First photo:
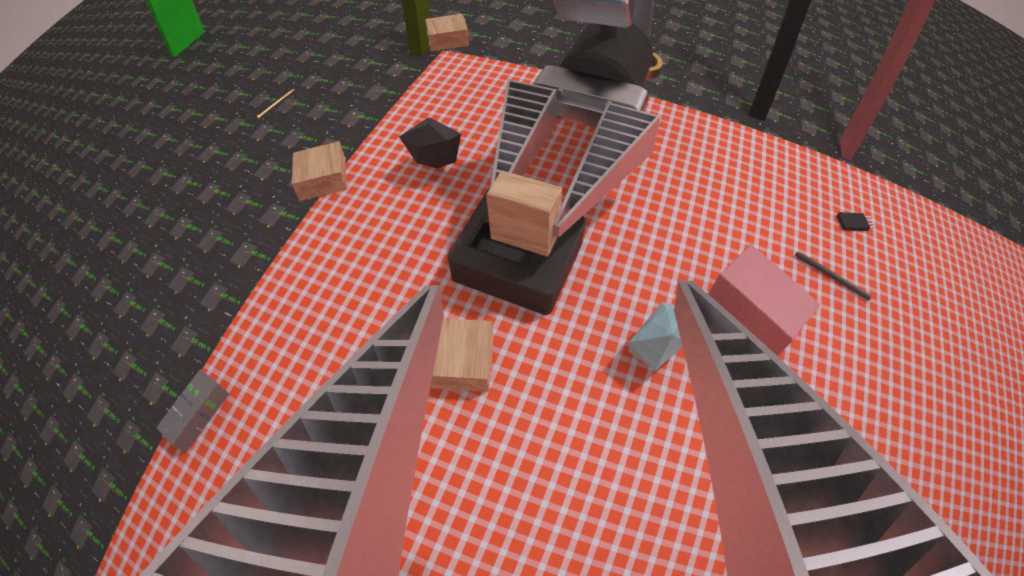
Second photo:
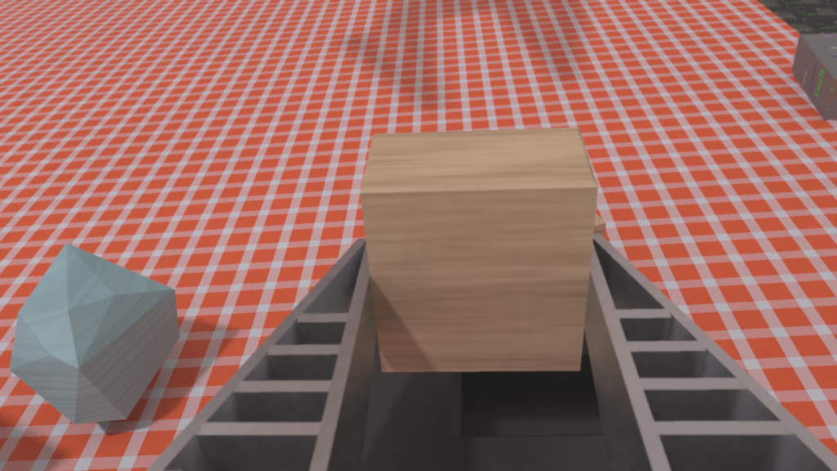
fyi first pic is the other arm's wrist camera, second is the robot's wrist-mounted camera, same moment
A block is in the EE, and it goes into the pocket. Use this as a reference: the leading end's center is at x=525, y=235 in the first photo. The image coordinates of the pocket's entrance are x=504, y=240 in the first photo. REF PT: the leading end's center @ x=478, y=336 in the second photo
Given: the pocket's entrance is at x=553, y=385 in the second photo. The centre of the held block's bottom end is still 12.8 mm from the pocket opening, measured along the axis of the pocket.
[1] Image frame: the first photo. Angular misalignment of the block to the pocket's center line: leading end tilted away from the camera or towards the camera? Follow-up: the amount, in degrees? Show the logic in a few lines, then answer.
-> If it were straight, the block would be seen about 38° from end-on
It's seen about 38° from end-on
Its back end leans 38 - 38 = 0°
So: 0 degrees

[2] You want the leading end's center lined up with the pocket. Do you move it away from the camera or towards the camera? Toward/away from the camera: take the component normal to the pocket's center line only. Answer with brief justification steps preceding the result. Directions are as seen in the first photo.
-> The first photo: leading end at x=525, y=235, pocket at x=504, y=240
The second photo: leading end at x=478, y=336, pocket at x=553, y=385
Let g be the gap along the axis, d the offset away from the first photo's camera, and s the offset to the right in the first photo
s ≈ 12.6 mm
In the first photo it looks 2.5 mm out along the axis: 0.6 g + 0.8 d - 0.03 s = 2.5
In the second photo it looks 8.0 mm out along the axis: 0.69 g - 0.62 d - 0.37 s = 8.0
Solving: g = 12.9 mm, d = -6.1 mm
So: Away

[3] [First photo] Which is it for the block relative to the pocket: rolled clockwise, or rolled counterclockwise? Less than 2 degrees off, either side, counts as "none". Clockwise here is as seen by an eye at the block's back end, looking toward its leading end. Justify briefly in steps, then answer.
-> Across its leading end, its midline runs from x=498, y=227 to x=552, y=244
Matched to the pocket, that would run from x=499, y=227 to x=552, y=244
So it's rolled about 0°
So: none

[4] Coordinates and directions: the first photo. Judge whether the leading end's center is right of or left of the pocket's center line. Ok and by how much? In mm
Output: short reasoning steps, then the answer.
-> Leading end at x=525, y=235, pocket at x=504, y=240
Gap along the axis ≈ 12.8 mm
Pushed straight in, it lands at x=525, y=249
Its miss has a component of 21.2 px right
Scale that way ≈ 1.68 px/mm
Offset = 21.2 / 1.68 = 12.6 mm
So: 12.6 mm right

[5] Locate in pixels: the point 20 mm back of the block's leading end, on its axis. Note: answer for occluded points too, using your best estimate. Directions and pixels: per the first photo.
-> x=525, y=213

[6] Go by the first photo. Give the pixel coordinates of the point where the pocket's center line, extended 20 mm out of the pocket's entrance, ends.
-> x=503, y=219

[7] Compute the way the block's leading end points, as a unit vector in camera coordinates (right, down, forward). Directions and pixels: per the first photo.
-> [0.03, 0.55, 0.84]

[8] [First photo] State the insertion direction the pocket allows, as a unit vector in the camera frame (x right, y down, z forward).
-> [0.00, 0.54, 0.84]

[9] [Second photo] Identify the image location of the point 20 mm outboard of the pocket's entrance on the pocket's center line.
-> x=555, y=306

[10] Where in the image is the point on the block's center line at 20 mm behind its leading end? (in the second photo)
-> x=477, y=250

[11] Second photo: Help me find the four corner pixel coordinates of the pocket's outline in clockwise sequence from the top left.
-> x=460, y=350, x=638, y=345, x=661, y=425, x=460, y=429

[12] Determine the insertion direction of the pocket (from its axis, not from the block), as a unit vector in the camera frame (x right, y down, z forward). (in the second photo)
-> [0.09, 0.82, 0.56]

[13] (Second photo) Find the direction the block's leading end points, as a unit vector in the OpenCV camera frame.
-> [0.06, 0.82, 0.56]

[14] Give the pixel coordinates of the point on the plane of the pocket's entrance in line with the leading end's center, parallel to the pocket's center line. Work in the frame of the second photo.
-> x=481, y=384

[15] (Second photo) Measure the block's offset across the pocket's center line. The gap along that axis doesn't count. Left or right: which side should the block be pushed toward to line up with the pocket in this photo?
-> right

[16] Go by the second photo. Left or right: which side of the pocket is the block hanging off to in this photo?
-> left
